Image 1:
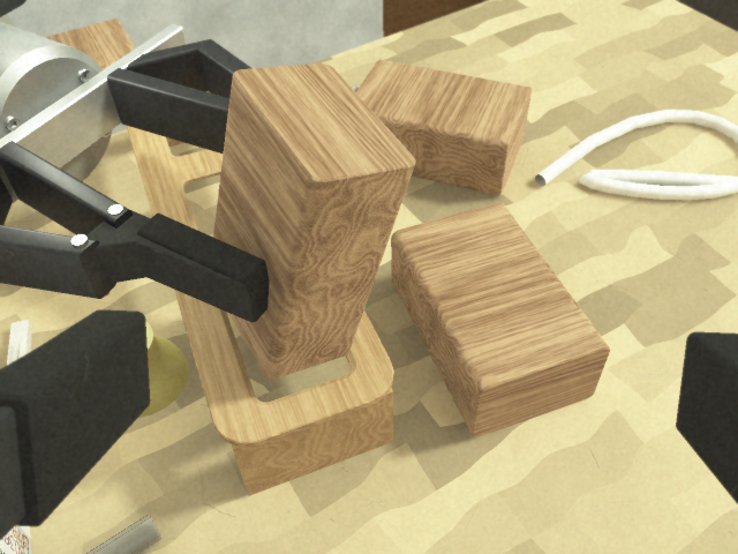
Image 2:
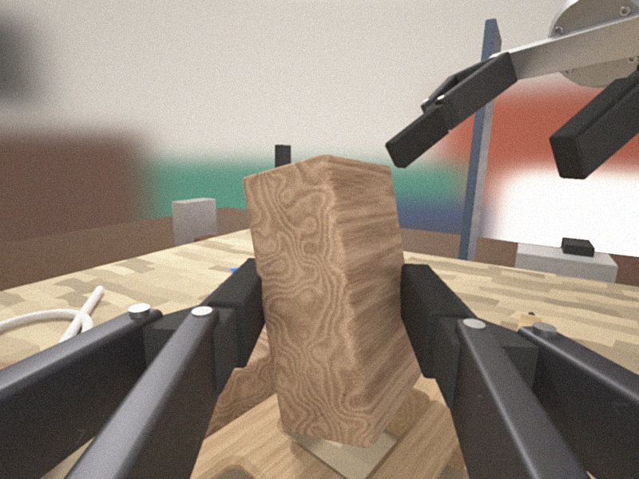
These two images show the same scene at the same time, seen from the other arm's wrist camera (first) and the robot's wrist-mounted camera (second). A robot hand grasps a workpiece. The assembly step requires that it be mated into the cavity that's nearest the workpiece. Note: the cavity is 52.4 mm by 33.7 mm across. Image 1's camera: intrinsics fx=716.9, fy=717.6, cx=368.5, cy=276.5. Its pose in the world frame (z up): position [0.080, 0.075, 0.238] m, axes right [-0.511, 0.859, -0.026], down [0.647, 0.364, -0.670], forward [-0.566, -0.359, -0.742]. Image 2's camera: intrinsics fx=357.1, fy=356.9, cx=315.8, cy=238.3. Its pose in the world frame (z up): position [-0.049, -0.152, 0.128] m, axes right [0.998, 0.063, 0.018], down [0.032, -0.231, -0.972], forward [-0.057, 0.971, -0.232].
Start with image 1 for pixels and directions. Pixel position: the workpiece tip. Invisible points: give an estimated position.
[277, 312]
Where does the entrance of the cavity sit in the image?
[283, 329]
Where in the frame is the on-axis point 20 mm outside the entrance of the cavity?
[276, 292]
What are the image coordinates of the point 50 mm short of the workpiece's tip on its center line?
[302, 204]
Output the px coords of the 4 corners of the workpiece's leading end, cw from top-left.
[206, 273], [285, 255], [351, 353], [268, 380]
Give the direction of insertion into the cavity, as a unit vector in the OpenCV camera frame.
[0.03, 0.67, 0.74]
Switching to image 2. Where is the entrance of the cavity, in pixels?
[361, 408]
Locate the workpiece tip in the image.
[358, 398]
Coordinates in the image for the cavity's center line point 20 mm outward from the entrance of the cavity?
[363, 359]
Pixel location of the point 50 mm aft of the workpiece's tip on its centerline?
[336, 261]
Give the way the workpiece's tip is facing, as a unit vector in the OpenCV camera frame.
[0.15, 0.99, 0.02]
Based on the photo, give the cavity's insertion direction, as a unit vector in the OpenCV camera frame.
[-0.02, 0.97, 0.23]
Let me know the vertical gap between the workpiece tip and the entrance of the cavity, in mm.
6 mm
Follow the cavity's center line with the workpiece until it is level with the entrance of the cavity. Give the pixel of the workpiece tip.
[357, 413]
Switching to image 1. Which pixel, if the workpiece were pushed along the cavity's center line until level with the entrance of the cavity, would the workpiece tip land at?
[279, 323]
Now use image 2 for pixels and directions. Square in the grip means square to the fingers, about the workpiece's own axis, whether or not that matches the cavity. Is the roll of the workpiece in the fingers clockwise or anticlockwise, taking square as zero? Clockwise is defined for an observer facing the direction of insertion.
Clockwise
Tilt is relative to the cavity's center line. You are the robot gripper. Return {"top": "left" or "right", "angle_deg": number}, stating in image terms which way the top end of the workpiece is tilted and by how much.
{"top": "left", "angle_deg": 12}
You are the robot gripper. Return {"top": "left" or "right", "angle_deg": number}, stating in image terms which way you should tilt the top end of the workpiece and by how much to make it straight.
{"top": "right", "angle_deg": 12}
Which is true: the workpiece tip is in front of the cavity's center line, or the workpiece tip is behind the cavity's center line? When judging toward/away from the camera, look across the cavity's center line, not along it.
In front
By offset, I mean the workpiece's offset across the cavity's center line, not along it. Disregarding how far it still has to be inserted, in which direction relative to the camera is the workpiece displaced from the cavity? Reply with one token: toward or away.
toward
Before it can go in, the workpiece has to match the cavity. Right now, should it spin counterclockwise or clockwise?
clockwise
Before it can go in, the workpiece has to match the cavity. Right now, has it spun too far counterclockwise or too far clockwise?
counterclockwise
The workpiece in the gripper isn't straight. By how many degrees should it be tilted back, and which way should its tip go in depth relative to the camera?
10°, tip away from the camera
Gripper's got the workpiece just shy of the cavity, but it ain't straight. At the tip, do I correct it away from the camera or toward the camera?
Away
